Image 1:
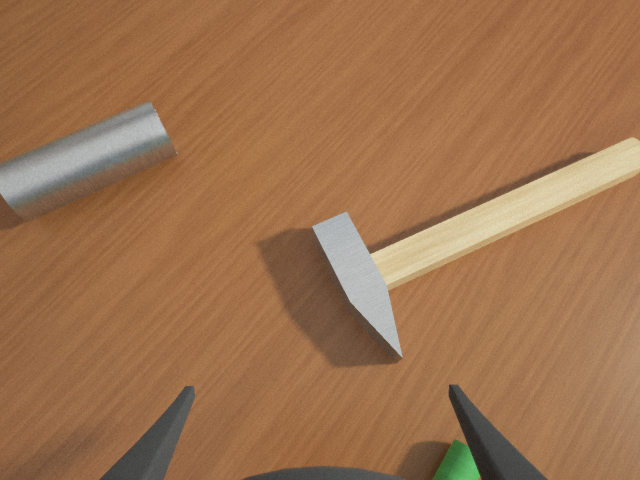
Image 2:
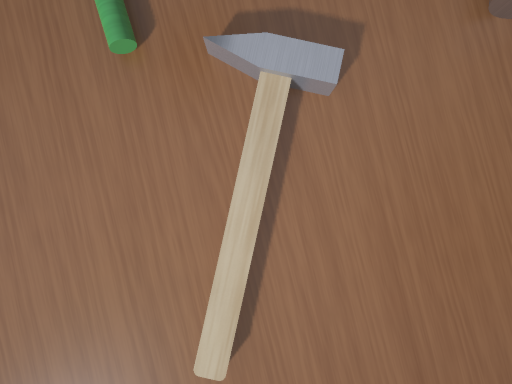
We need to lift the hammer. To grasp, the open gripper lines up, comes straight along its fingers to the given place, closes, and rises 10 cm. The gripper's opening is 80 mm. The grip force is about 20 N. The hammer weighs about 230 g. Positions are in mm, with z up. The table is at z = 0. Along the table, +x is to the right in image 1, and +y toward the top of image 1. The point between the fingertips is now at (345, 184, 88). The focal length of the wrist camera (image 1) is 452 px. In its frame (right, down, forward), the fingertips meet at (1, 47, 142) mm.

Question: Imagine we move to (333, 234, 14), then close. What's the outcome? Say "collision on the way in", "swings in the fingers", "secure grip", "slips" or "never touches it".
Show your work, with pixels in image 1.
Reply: Open fingertips: (220, 299) and (377, 298)
Their height above the table: 14 mm
Way in: a finger hits the hammer at (383, 311).
Answer: collision on the way in

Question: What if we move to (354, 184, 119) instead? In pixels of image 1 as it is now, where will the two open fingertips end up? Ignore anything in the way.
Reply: (200, 381) and (519, 379)

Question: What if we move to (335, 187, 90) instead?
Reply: (164, 378) and (419, 376)

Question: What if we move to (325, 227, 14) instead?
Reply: (202, 312) and (361, 311)

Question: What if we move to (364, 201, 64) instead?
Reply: (266, 348) and (478, 347)
